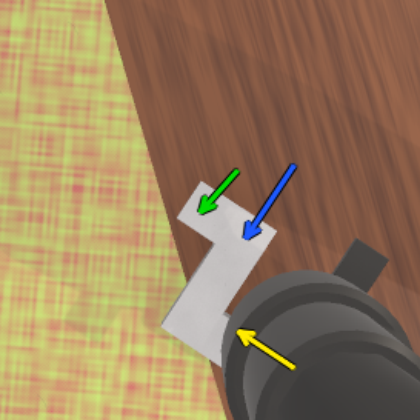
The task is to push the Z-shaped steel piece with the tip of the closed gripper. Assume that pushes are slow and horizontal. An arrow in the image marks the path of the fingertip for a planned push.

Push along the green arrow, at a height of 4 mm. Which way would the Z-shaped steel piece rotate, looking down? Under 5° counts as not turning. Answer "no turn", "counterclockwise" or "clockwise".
counterclockwise
